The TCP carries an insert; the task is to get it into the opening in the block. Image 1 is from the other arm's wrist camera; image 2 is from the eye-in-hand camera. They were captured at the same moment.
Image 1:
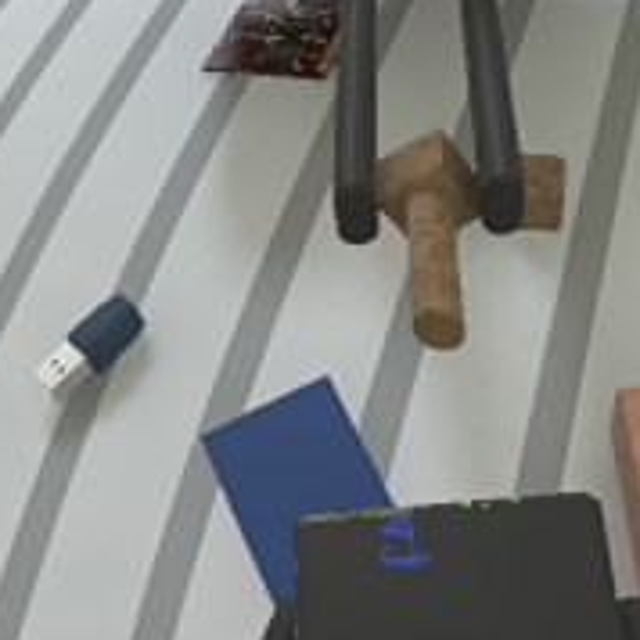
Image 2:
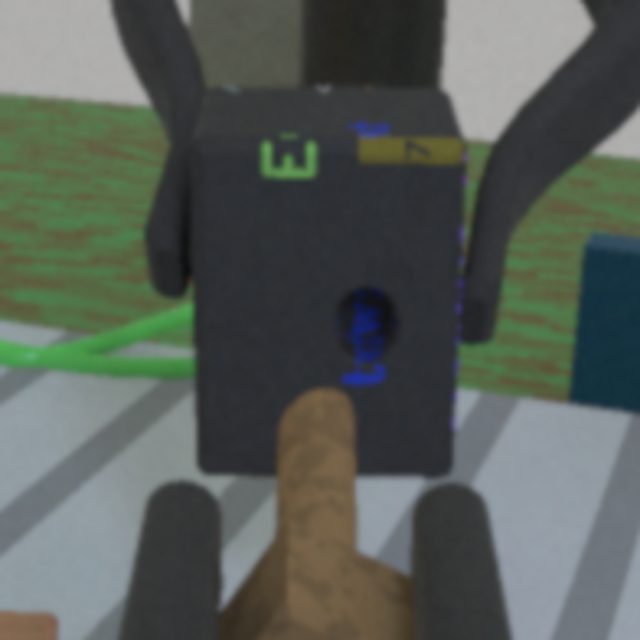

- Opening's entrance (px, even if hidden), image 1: x=412, y=585
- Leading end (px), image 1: x=439, y=331
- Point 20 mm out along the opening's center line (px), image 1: x=404, y=458
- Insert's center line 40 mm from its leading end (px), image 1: x=427, y=176
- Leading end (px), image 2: x=316, y=423
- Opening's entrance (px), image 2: x=366, y=326
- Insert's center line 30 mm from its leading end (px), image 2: x=315, y=597
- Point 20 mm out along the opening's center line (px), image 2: x=370, y=388
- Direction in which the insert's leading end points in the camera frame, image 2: [-0.02, -0.50, 0.87]
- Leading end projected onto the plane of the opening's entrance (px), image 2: x=317, y=295
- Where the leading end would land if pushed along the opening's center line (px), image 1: x=460, y=568
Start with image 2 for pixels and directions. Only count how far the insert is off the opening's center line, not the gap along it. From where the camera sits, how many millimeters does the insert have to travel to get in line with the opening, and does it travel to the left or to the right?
6.4 mm, to the right
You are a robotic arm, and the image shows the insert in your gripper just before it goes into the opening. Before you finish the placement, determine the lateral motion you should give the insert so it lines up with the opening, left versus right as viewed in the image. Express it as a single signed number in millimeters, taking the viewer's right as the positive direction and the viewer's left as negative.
+6.4 mm
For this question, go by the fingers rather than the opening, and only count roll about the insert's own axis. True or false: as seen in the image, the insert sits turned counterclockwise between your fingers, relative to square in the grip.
False
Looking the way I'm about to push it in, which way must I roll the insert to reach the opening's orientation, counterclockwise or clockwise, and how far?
Counterclockwise, 31°.
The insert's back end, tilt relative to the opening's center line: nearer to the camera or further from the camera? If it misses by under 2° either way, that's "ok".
Further
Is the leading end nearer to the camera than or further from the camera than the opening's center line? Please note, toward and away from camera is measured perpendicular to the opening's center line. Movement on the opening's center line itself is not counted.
Nearer
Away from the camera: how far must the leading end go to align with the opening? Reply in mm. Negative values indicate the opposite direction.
4.5
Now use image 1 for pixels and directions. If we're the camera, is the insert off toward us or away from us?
toward us
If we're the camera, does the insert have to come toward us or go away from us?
away from us
